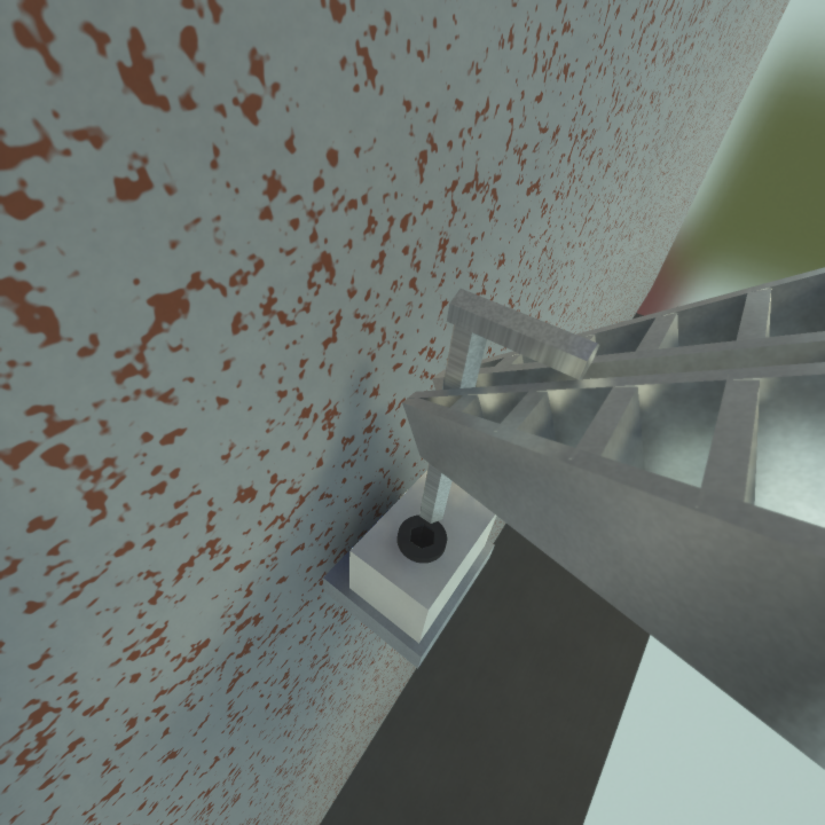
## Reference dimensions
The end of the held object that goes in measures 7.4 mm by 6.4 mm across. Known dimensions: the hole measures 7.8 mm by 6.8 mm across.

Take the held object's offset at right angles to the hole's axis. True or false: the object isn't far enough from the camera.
False
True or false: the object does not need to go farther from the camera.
True
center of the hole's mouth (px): [422, 535]
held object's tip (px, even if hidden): [431, 513]
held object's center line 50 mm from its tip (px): [461, 371]
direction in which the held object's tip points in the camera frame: [-0.10, 0.74, 0.66]
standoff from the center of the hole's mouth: 8.0 mm
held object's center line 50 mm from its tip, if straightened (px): [463, 370]
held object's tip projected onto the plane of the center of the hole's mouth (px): [427, 529]
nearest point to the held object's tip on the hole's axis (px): [426, 519]
